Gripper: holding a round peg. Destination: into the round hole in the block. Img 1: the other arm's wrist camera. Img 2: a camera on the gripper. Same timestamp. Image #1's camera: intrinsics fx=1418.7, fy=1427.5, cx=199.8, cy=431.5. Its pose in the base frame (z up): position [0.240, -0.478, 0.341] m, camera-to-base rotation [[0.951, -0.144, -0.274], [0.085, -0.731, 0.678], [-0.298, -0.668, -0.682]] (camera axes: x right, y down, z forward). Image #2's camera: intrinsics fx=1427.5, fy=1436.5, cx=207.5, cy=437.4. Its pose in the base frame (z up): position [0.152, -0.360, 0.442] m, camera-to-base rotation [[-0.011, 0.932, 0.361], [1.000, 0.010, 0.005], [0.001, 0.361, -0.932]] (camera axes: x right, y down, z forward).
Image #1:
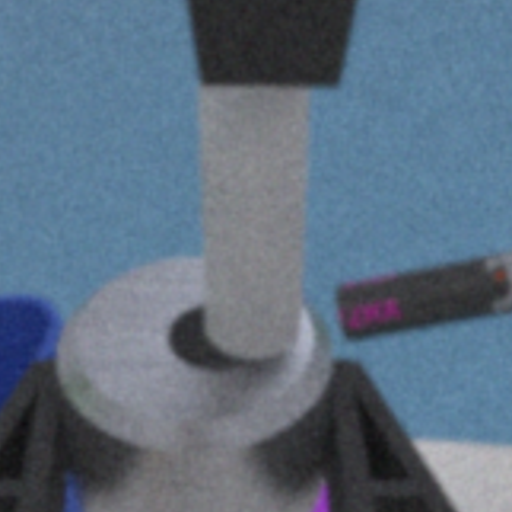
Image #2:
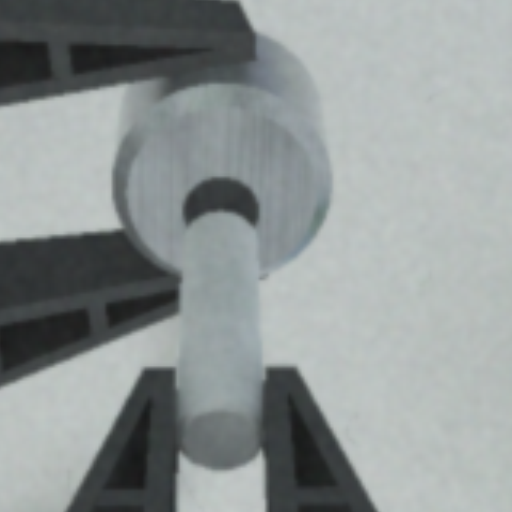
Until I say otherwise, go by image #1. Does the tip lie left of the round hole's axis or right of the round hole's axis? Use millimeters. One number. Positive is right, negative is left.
4.4

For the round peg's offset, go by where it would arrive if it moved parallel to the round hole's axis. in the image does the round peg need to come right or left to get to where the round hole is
left

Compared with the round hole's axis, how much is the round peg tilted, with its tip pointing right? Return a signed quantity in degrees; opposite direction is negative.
1
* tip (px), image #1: (253, 331)
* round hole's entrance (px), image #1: (215, 336)
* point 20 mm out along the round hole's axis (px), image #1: (214, 198)
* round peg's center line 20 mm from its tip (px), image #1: (253, 192)
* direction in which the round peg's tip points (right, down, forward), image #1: [0.02, 0.68, 0.74]
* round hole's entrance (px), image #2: (221, 211)
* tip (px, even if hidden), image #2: (220, 241)
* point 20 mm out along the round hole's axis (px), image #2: (221, 283)
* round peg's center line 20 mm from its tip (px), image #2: (220, 314)
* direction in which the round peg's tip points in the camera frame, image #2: [0.01, -0.60, 0.80]
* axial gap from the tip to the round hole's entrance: 1.1 mm
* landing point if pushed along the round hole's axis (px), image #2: (220, 238)
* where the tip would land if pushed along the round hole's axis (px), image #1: (253, 338)

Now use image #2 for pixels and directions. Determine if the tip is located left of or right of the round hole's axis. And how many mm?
0.1 mm left

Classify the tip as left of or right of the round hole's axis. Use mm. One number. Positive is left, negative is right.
0.1
